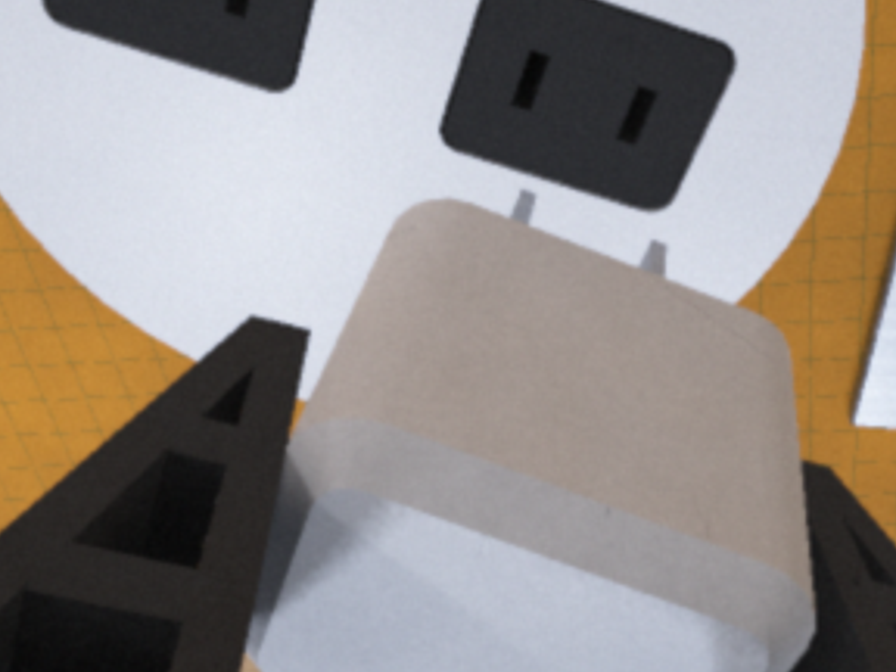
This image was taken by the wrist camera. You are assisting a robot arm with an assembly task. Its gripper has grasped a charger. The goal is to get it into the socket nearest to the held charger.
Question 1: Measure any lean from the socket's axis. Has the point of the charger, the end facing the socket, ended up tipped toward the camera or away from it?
Away from it

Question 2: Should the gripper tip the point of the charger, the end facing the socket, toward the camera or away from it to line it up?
Toward the camera

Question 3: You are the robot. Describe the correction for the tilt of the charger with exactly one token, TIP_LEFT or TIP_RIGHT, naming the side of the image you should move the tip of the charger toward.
TIP_LEFT

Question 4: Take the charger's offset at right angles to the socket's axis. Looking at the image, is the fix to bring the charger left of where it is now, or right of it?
The fix is to bring it left.

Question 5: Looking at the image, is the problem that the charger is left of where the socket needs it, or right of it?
It's right of it.

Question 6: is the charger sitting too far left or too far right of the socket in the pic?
too far right
